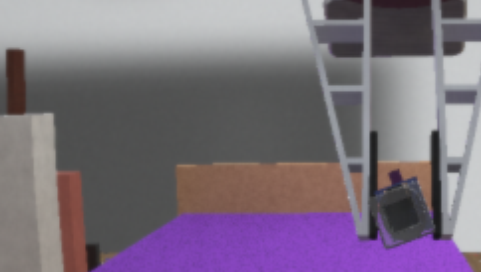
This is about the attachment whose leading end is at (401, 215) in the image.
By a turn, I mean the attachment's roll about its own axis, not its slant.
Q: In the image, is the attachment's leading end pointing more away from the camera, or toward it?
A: toward
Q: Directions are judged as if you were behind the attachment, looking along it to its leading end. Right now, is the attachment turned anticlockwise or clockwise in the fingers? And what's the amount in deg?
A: clockwise, 20°
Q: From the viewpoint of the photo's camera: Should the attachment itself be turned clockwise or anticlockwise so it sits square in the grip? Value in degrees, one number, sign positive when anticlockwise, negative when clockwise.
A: -20
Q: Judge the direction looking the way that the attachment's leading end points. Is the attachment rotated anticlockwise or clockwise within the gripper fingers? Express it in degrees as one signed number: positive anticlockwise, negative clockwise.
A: -20
